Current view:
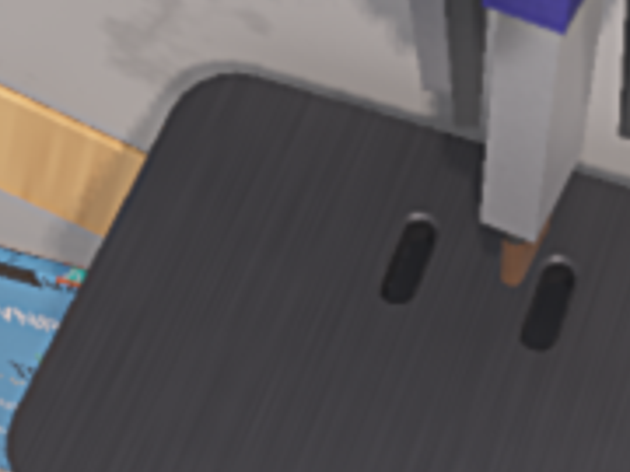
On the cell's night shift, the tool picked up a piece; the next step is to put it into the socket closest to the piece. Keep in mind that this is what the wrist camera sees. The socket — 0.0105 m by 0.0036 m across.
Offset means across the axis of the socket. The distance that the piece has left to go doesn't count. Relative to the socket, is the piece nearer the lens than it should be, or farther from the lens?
Farther
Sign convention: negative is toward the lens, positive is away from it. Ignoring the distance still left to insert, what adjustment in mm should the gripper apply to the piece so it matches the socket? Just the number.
-0.7
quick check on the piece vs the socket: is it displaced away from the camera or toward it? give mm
away from the camera, 0.7 mm
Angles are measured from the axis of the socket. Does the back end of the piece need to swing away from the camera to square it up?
No
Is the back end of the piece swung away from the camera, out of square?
Yes
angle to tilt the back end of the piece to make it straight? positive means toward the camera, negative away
+5.7°
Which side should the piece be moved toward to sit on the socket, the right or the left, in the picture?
right
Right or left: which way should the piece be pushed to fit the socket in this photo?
It should be pushed to the right.
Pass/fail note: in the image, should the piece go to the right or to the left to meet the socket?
To the right
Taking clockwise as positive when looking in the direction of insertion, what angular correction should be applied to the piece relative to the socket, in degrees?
-5.4°
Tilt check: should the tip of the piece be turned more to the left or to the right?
right
